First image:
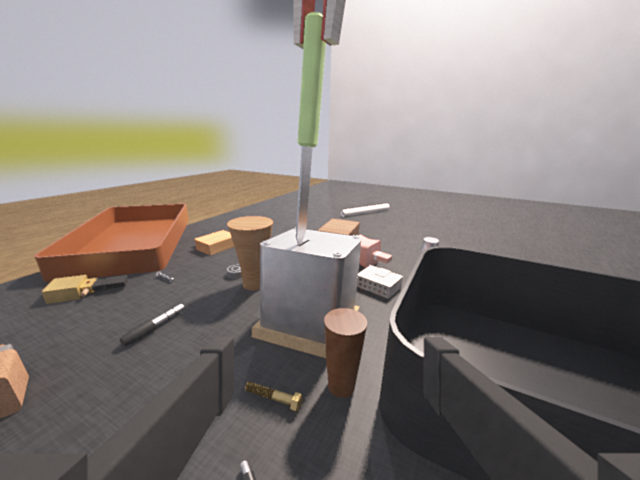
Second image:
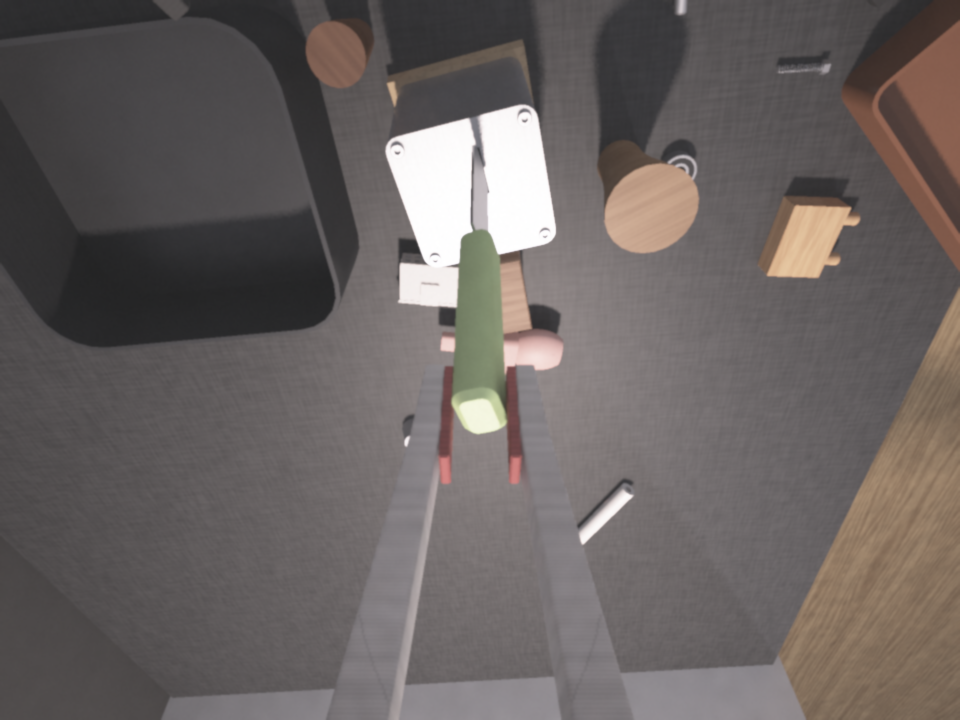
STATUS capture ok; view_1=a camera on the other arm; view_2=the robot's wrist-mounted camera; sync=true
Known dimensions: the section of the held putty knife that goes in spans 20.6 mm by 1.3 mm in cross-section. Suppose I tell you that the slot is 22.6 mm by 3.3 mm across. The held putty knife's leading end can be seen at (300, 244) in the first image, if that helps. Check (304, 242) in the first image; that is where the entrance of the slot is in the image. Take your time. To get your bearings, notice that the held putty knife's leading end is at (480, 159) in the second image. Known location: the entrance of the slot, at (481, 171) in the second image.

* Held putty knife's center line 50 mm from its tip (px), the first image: (305, 179)
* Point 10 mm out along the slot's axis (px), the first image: (304, 230)
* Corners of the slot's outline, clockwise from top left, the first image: (296, 245), (307, 239), (311, 240), (300, 246)
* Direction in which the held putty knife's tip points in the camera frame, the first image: [-0.09, 0.95, 0.29]
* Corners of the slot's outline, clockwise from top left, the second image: (472, 148), (479, 147), (490, 193), (483, 194)
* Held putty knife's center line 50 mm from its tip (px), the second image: (480, 215)
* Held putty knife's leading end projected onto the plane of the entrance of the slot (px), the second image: (479, 158)
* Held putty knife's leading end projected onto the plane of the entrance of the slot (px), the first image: (300, 244)
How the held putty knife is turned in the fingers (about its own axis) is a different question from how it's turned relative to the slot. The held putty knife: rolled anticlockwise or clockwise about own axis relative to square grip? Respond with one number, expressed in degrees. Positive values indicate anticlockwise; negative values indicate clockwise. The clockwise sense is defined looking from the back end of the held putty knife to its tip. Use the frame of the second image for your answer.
17.2
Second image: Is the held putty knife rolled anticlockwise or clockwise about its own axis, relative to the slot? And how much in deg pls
Anticlockwise, 3.9 degrees
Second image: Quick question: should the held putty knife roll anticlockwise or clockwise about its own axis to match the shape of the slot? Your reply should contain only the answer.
Clockwise
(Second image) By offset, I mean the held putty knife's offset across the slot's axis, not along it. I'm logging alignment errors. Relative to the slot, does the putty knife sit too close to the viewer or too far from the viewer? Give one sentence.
It sits too close to the viewer.
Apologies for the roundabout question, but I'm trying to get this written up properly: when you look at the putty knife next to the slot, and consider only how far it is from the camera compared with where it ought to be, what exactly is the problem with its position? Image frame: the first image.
It's too close to the camera
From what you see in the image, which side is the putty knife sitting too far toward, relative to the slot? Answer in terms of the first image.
The left
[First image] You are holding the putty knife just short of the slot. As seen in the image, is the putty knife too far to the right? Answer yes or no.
No
